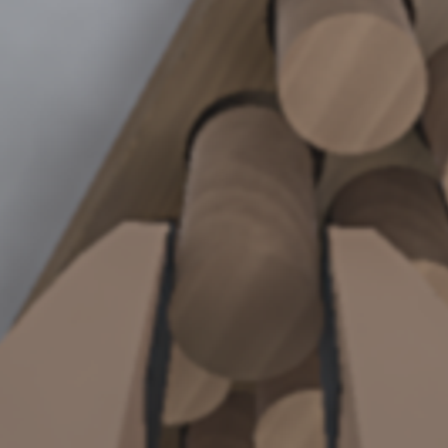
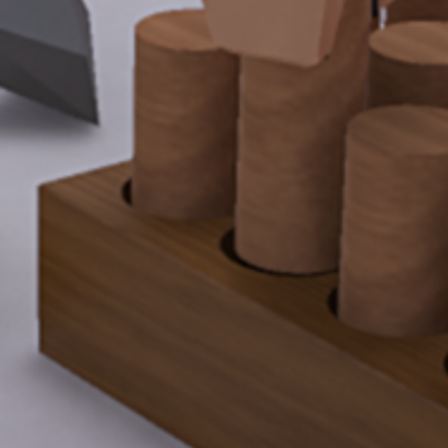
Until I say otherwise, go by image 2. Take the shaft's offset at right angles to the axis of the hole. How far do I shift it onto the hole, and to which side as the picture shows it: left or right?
0.8 mm to the left
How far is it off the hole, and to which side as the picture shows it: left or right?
0.8 mm to the right
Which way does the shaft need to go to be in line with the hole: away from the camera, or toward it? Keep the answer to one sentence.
It needs to go away from the camera.
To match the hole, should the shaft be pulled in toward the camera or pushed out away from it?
Pushed out
